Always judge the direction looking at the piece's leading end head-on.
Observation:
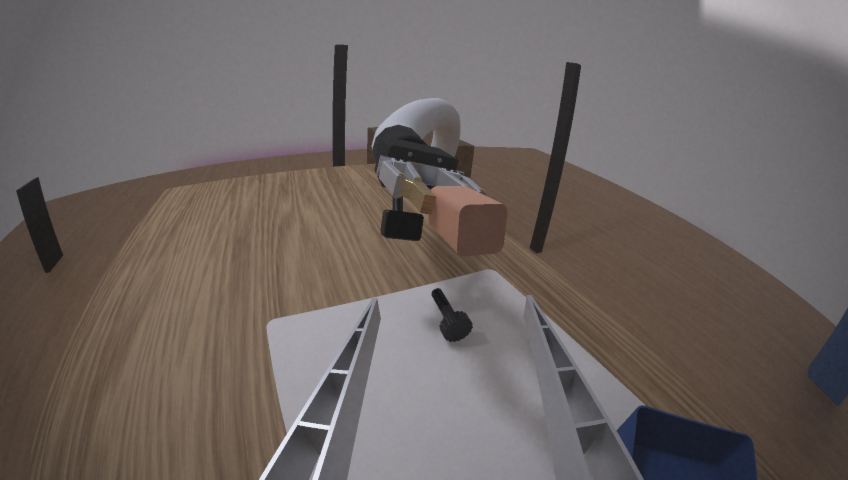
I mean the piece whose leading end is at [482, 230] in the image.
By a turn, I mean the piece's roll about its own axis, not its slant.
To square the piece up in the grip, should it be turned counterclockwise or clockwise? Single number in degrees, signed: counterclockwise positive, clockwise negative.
-11.2

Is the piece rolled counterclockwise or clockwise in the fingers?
counterclockwise
